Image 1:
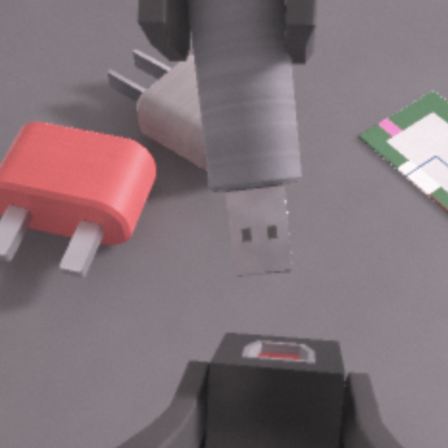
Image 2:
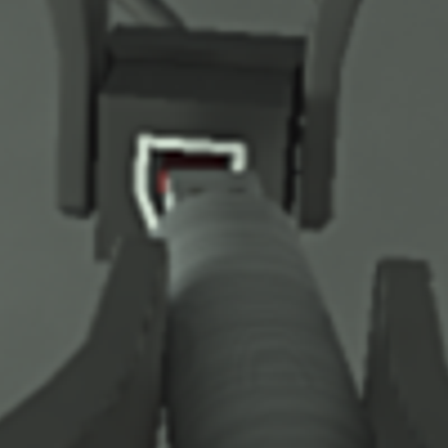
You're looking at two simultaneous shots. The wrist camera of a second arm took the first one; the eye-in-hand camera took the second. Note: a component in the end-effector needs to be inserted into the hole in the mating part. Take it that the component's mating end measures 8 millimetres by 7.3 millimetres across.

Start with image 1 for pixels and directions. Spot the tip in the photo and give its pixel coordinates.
(264, 271)
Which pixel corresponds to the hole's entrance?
(279, 350)
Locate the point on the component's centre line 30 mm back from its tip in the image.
(241, 52)
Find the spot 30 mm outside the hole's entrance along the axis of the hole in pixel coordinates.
(293, 148)
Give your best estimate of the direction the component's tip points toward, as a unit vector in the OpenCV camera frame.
[0.12, 0.98, 0.18]
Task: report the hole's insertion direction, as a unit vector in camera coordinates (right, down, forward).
[-0.05, 0.98, 0.21]
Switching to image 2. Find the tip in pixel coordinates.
(209, 206)
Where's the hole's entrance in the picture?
(189, 187)
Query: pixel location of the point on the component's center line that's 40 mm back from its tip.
(266, 437)
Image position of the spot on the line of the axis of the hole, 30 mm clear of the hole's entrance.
(157, 317)
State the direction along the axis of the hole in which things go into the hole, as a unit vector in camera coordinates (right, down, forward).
[0.10, -0.30, 0.95]
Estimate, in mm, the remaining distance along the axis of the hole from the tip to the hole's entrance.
12.6 mm
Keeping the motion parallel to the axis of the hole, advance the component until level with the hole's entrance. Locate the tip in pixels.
(218, 160)
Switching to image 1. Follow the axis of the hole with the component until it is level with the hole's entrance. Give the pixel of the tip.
(259, 354)
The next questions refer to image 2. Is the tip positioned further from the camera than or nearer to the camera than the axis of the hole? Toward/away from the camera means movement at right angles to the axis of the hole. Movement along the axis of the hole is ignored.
nearer
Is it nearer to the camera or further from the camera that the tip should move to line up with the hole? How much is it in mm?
further, 3.5 mm
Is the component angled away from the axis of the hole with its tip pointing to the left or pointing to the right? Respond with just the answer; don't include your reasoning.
left
